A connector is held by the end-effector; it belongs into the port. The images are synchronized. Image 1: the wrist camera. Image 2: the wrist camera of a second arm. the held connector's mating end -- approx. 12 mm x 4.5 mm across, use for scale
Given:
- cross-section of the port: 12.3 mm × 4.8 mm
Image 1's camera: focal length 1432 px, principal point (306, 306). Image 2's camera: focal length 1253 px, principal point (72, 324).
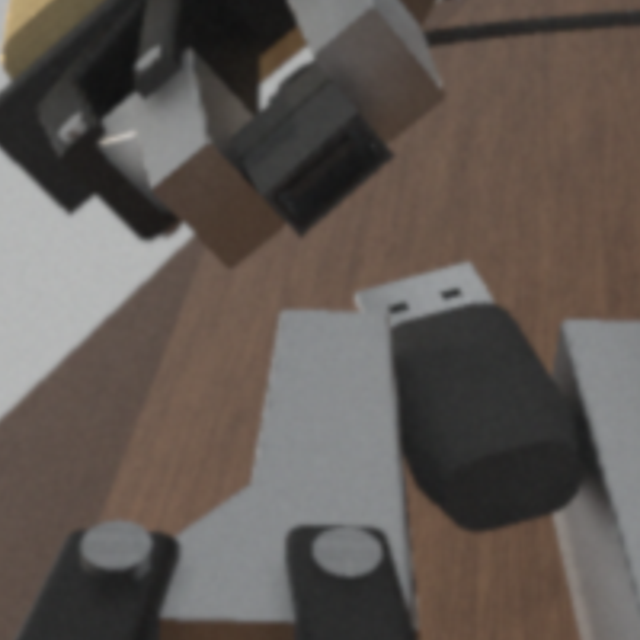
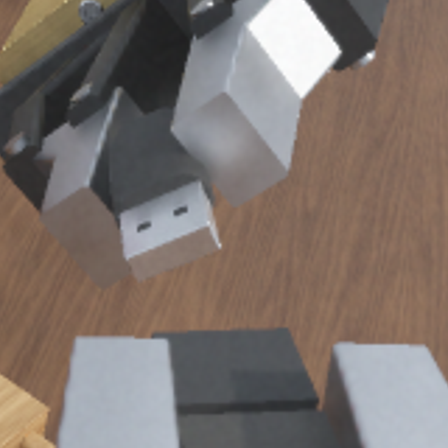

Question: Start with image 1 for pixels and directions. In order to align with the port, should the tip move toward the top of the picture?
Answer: yes

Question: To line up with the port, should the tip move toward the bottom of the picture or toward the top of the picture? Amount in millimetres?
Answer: 3 mm up

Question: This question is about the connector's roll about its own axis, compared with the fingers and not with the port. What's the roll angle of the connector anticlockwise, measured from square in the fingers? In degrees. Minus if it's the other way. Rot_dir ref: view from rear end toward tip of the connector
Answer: 15.1

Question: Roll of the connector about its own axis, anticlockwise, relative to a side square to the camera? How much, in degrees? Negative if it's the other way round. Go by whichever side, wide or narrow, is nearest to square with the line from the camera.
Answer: -13.4

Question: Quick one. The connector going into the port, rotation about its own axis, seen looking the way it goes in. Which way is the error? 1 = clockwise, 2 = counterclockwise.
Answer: 1

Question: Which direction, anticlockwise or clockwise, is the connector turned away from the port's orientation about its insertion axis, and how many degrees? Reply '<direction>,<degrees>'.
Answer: clockwise,26.8

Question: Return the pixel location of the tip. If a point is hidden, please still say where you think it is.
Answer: (416, 295)

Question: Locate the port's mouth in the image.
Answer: (328, 175)

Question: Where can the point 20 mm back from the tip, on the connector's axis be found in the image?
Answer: (465, 393)

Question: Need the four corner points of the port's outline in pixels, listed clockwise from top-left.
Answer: (276, 196), (356, 126), (381, 155), (302, 224)

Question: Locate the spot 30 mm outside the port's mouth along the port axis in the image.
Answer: (398, 275)

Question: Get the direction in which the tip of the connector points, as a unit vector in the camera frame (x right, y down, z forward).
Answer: [-0.15, -0.43, 0.89]

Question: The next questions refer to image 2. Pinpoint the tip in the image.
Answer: (172, 254)

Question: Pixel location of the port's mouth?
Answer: (217, 358)

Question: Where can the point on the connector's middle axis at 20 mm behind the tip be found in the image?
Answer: (159, 181)

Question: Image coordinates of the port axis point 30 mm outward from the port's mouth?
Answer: (172, 227)

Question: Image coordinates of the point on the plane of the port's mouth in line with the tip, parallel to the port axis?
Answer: (215, 384)

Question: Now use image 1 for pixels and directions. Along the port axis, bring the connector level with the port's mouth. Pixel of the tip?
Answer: (346, 197)

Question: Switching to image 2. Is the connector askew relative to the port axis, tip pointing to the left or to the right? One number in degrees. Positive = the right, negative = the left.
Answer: -4.0
